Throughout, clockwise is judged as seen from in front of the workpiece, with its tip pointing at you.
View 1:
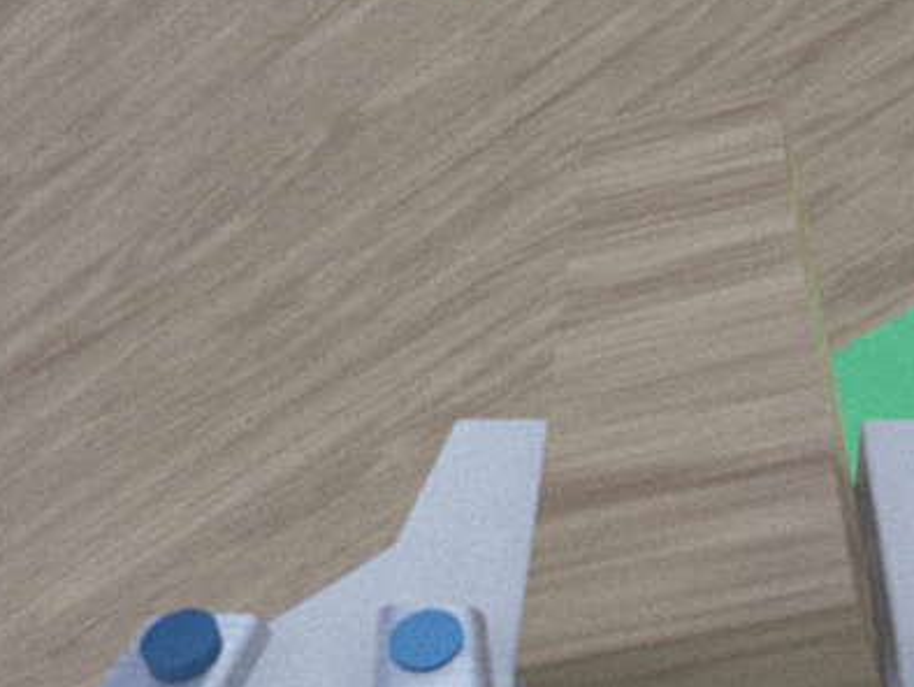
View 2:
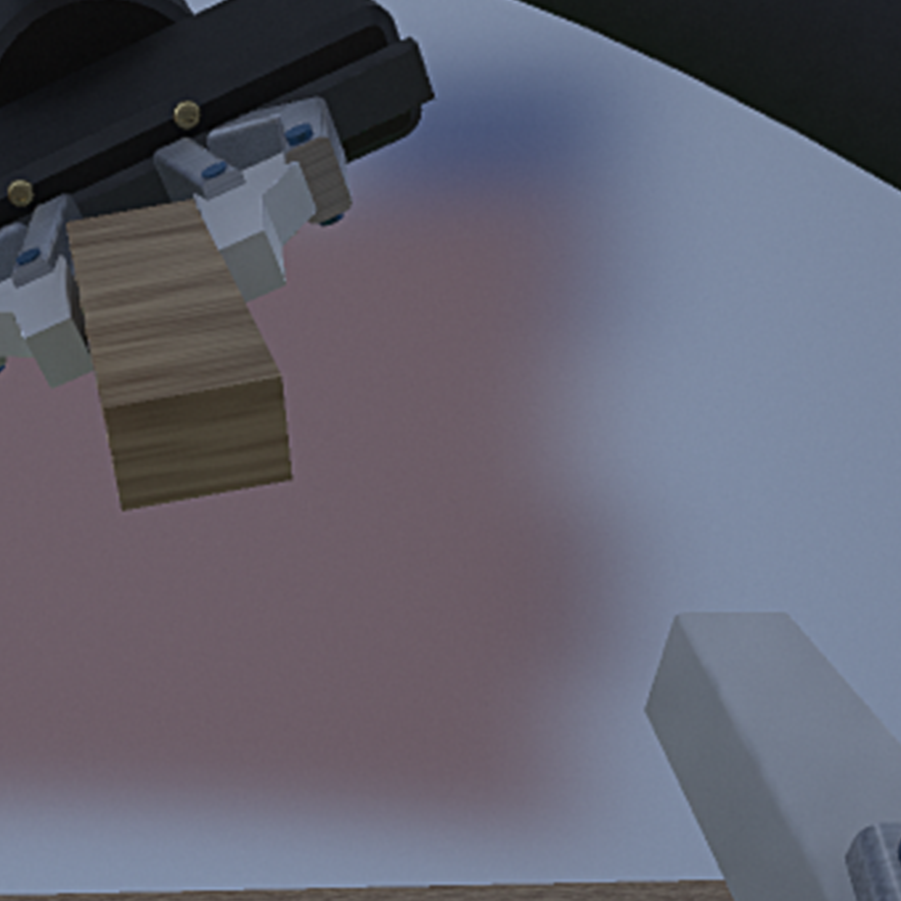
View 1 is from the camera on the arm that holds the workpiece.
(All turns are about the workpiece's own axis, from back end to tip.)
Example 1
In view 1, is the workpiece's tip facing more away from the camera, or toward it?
Away
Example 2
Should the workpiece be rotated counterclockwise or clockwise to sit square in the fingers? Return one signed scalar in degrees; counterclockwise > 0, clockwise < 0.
15
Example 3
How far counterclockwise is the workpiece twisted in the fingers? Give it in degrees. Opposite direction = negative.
-15
